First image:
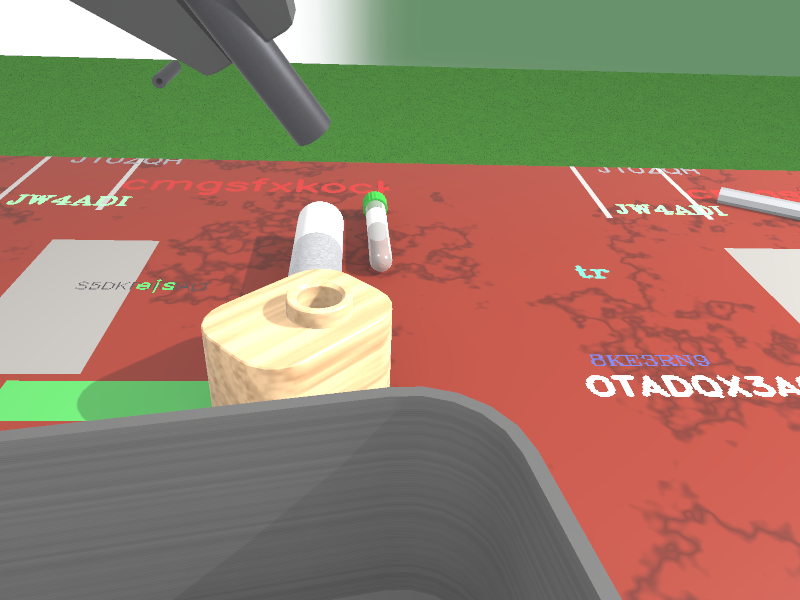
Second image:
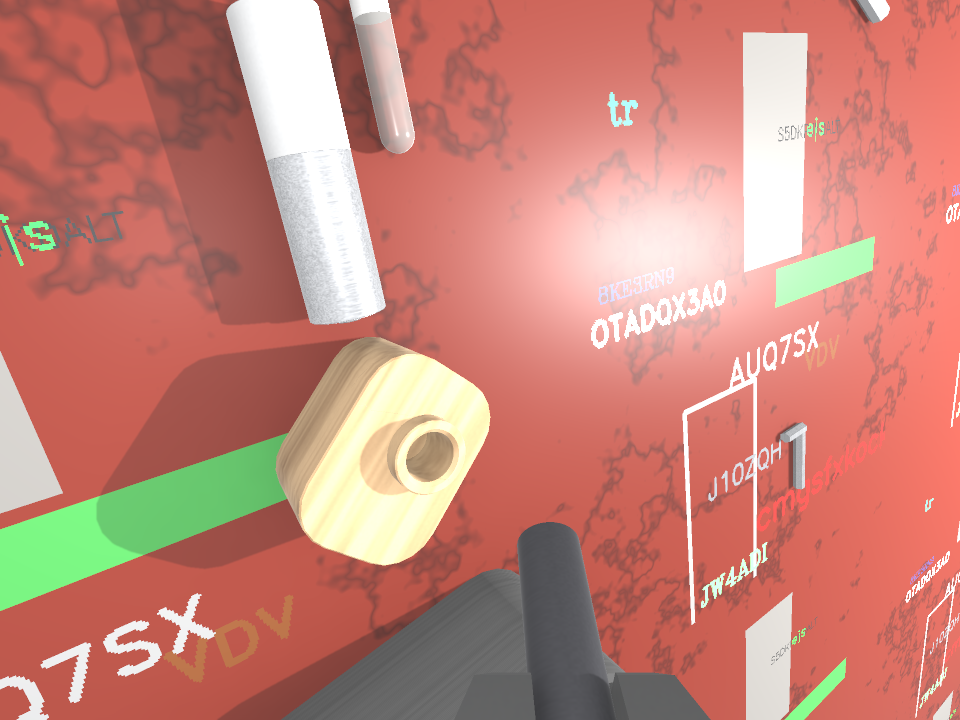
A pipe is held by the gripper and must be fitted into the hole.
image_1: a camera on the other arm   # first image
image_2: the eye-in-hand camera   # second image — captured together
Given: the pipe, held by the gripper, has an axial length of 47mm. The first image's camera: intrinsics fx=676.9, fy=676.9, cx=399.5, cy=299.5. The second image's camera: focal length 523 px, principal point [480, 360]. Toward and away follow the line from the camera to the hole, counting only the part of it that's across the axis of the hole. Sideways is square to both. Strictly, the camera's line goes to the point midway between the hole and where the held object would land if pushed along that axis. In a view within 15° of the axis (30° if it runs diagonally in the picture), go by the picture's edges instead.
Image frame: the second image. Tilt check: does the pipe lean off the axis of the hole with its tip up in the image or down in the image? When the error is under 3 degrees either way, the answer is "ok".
up
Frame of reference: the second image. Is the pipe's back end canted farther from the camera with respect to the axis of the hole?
no
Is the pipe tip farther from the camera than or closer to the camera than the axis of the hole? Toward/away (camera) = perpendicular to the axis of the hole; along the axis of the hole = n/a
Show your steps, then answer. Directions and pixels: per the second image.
The second image: tip at [548, 544], hole at [432, 458]
The first image: tip at [313, 131], hole at [319, 294]
Let g be the gap along the axis, d the offset away from the second image's camera, and s the offset downward in the second image
s ≈ -0.5 mm
In the second image it looks 22.6 mm out along the axis: 0.55 g + 0.84 d = 22.6
In the first image it looks 38.0 mm out along the axis: 0.86 g - 0.43 d - 0.26 s = 38.0
Solving: g = 43.3 mm, d = -1.5 mm
=> closer
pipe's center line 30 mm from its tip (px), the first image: [229, 19]
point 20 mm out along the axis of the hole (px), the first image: [317, 225]
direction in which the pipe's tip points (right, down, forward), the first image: [0.49, 0.61, 0.62]
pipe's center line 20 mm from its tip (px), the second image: [566, 673]
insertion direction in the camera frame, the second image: [-0.51, -0.18, 0.84]
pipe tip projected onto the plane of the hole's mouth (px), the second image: [429, 453]
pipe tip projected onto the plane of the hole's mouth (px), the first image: [318, 291]
